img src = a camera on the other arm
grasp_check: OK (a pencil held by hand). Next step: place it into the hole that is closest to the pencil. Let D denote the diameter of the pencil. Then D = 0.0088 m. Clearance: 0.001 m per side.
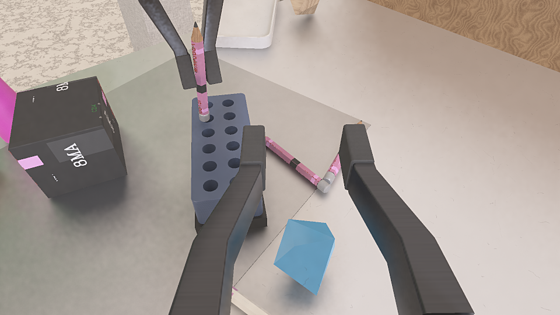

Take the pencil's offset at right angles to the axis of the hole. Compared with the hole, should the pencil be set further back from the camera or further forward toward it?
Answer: Further back
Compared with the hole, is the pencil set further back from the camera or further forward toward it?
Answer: Further forward
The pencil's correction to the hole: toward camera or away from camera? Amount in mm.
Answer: Away from camera, 2.4 mm.
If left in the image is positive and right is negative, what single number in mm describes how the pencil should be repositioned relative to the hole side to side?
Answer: -2.6 mm
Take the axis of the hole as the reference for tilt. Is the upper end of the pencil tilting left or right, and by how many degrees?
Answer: Right, 4 degrees
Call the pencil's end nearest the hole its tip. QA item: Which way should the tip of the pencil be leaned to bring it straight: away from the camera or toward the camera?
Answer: The tip should be leaned 12° toward the camera.
